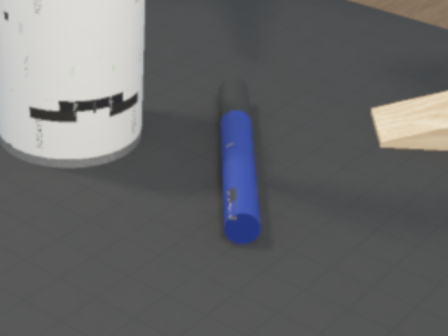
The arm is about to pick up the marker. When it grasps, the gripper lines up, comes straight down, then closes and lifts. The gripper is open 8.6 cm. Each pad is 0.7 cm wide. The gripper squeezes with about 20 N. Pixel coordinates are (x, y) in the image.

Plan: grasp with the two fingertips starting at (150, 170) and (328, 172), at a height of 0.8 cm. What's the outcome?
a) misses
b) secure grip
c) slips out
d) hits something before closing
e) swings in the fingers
b
